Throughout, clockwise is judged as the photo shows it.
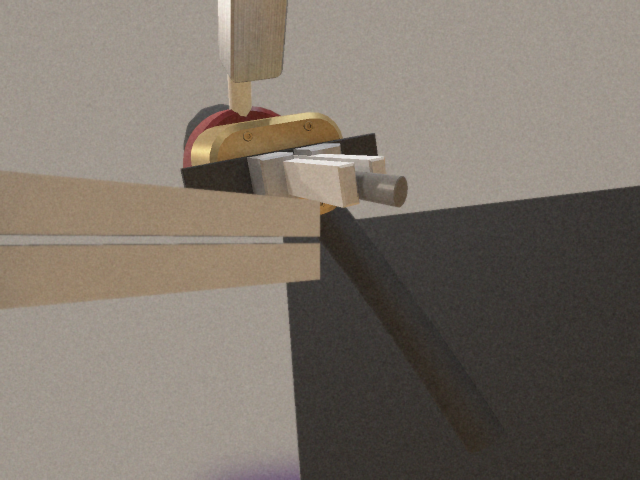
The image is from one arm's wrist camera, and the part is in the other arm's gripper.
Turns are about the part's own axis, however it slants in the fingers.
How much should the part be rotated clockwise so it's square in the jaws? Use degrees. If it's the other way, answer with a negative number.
-16
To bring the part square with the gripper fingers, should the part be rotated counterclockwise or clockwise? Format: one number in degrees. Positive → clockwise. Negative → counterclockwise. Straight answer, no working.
-16
